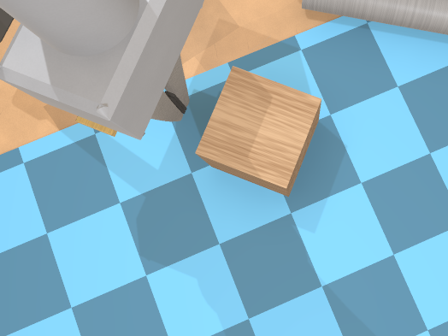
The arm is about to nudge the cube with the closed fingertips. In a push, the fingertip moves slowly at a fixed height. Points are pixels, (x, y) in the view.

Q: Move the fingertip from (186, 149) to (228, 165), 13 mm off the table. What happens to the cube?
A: It slides, and turns counterclockwise by about 10° (seen from above).
